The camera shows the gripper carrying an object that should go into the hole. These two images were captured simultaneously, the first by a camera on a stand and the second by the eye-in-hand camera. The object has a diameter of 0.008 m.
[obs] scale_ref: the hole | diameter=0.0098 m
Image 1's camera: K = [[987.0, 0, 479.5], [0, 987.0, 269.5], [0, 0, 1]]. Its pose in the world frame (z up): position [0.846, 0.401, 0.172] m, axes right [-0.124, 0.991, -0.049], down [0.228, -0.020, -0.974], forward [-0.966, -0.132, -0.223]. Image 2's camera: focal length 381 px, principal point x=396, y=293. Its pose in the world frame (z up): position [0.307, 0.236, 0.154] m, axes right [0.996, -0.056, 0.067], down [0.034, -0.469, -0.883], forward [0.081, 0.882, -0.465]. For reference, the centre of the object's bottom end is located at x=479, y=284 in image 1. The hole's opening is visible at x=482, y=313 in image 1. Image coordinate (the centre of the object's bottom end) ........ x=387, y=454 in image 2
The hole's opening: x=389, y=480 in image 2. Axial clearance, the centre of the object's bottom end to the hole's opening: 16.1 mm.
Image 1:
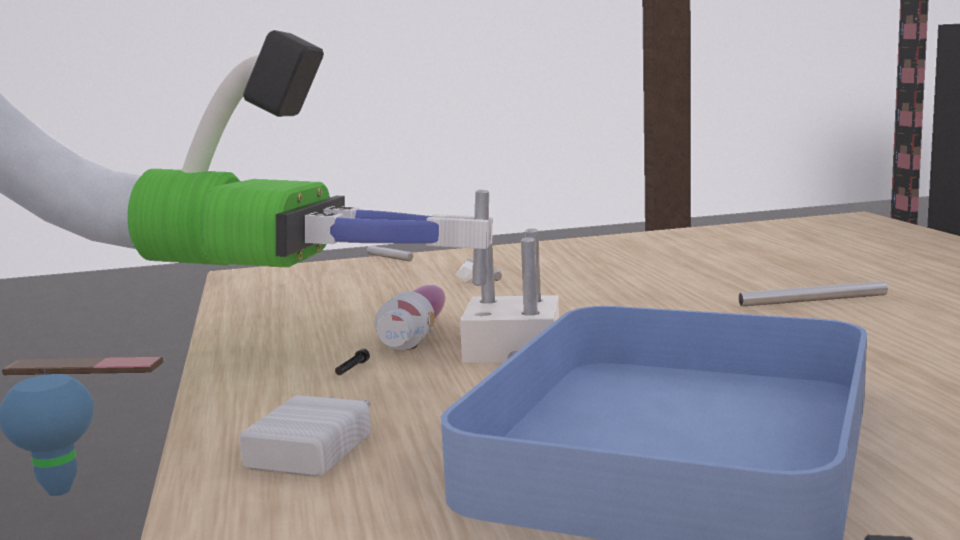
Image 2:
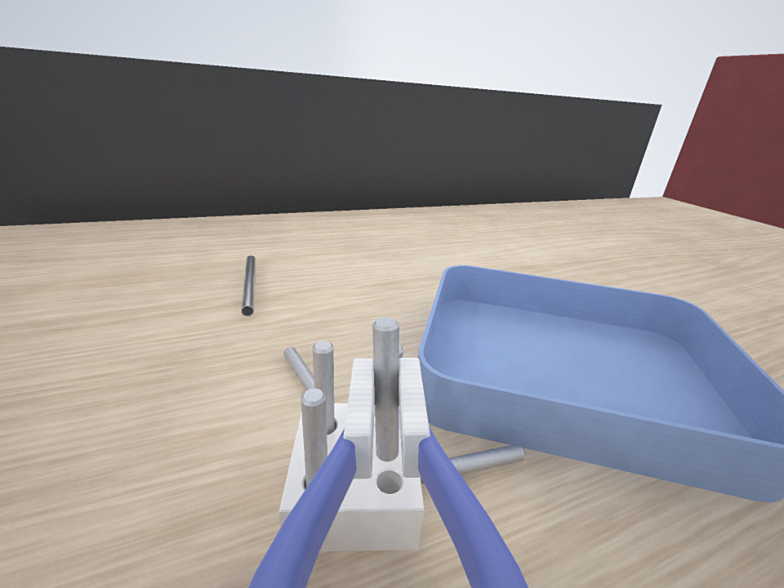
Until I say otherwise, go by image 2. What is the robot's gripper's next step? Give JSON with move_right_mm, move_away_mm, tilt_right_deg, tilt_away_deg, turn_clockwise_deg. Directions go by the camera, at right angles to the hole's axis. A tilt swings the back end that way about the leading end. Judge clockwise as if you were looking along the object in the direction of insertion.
{"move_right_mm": 1.6, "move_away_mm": 1.7, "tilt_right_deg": 4, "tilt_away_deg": -4, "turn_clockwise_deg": 0}
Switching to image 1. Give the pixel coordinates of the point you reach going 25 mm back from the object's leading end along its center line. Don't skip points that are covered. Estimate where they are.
x=480, y=240
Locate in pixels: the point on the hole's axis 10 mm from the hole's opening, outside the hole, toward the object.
x=482, y=296
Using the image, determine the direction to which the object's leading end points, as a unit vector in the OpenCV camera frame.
[-0.03, 0.98, 0.17]
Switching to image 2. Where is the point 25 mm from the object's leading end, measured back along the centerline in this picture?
x=386, y=397
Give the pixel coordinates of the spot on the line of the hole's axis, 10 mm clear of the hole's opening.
x=391, y=462
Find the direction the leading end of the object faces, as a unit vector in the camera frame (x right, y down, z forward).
[0.00, 0.92, 0.40]
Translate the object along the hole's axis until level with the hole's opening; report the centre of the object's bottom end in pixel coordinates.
x=385, y=484
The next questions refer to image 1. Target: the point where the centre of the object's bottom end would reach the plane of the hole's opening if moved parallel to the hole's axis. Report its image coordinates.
x=480, y=312
